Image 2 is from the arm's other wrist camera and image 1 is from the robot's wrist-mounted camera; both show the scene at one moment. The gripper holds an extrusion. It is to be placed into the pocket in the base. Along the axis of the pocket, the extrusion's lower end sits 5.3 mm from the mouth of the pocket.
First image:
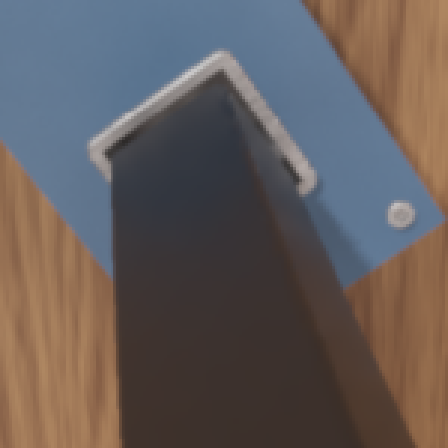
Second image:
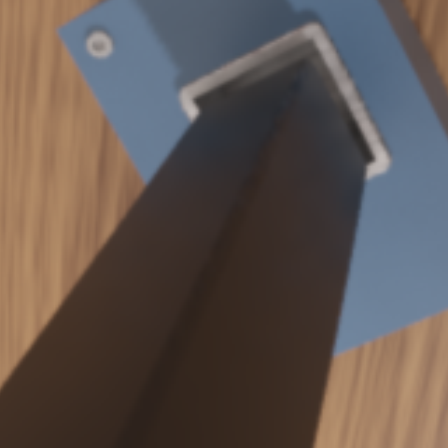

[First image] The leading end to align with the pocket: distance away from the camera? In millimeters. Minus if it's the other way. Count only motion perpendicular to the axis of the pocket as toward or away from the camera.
1
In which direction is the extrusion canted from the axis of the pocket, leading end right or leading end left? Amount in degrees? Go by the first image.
0°
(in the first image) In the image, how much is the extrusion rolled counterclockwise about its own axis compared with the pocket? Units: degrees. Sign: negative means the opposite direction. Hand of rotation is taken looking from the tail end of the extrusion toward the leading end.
0
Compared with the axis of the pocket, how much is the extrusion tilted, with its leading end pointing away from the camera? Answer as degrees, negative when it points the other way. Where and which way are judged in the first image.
0
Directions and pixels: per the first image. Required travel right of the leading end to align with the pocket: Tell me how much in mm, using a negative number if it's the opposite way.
0
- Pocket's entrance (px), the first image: (203, 166)
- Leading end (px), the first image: (203, 174)
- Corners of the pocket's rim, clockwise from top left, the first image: (101, 152), (222, 67), (303, 181), (186, 262)
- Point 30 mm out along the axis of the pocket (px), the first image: (221, 238)
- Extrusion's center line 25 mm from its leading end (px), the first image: (218, 235)
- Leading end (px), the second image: (282, 142)
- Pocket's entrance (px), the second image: (284, 129)
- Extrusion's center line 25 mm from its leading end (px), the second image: (259, 195)
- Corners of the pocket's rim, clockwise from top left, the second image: (191, 98), (312, 37), (377, 160), (256, 216)
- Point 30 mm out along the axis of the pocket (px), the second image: (257, 190)
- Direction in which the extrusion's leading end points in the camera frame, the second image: [0.30, -0.39, 0.87]
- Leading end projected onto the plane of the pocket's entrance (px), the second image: (286, 133)
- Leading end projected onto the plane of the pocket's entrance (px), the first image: (200, 163)
